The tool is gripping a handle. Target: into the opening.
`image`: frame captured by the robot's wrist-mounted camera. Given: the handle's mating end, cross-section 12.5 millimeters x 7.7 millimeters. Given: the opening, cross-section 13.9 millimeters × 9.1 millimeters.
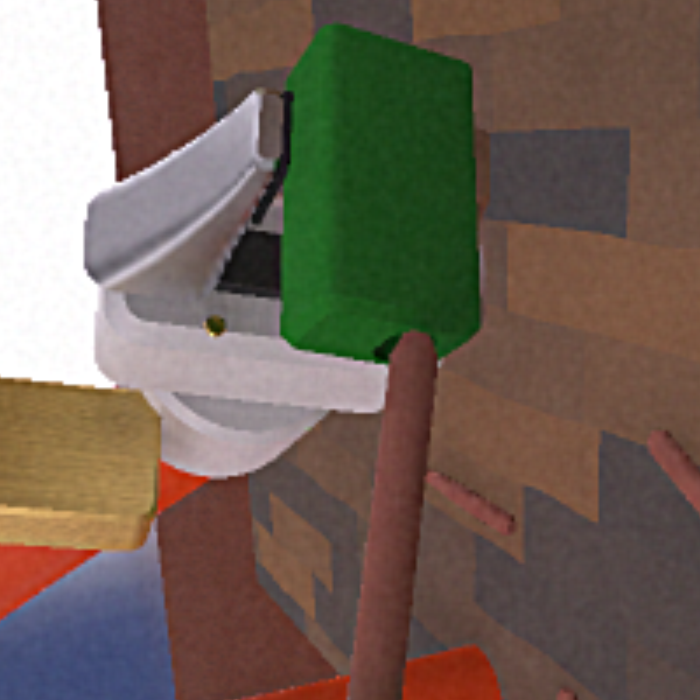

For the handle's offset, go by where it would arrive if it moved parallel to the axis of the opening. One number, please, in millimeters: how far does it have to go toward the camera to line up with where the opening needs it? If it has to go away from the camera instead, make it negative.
-11.0 mm
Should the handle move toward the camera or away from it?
away
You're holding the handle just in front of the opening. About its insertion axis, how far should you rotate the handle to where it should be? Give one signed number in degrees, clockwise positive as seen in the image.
+22°
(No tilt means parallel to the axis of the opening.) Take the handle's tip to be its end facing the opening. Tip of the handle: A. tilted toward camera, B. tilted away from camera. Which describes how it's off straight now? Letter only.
B
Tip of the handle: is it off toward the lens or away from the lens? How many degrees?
Away from the lens, 3°
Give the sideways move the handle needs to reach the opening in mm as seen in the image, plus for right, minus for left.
-1.9 mm
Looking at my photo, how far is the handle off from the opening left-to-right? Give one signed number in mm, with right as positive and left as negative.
+1.9 mm
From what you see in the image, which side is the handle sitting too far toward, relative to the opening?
The right
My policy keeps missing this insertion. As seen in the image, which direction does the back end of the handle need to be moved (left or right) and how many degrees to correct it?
Right, 7 degrees
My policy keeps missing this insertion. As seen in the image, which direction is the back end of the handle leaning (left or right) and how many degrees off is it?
Left, 7 degrees
